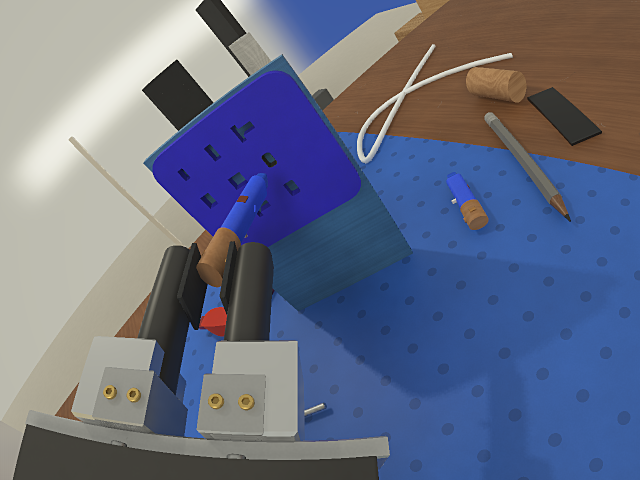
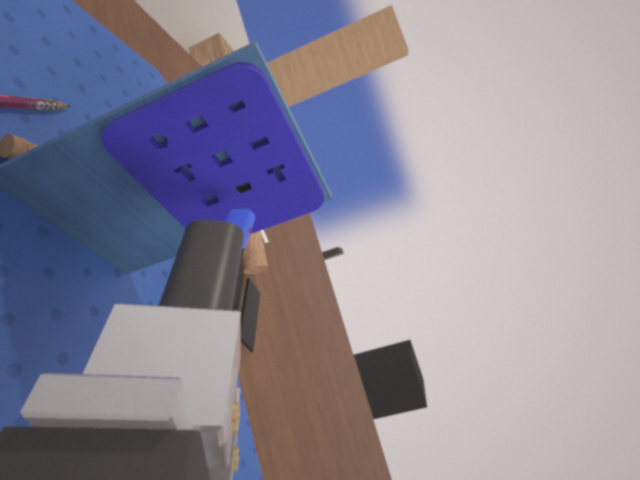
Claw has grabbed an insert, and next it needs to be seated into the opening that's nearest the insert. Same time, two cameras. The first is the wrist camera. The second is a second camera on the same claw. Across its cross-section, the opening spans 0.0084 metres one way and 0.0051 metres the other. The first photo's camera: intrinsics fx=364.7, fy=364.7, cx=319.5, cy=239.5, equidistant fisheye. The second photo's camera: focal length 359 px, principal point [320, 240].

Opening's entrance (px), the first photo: [269, 160]
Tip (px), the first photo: [263, 178]
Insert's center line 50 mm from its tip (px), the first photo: [220, 254]
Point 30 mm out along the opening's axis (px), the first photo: [267, 188]
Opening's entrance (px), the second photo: [243, 187]
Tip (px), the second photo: [243, 211]
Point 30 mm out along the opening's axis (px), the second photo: [241, 225]
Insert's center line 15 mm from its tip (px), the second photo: [238, 223]
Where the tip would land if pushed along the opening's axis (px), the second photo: [245, 185]
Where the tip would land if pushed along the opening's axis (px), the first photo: [265, 159]

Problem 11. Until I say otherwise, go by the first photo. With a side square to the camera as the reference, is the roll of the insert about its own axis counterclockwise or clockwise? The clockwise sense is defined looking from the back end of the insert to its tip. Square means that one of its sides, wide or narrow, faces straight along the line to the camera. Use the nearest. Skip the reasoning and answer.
Counterclockwise

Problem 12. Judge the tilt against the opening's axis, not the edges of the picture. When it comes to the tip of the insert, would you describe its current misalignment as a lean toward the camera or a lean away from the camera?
Toward

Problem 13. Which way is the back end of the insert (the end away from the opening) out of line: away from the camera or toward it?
Away from the camera

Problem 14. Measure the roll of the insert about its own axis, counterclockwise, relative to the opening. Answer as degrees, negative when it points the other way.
-30.3

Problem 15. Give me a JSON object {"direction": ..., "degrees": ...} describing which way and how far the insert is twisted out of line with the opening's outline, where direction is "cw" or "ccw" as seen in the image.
{"direction": "cw", "degrees": 30.3}

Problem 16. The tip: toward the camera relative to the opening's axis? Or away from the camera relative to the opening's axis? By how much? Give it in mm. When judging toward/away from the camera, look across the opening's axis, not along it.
0 mm

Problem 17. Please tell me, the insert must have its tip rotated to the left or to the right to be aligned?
To the left.

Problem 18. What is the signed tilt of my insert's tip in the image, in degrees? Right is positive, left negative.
18.1°
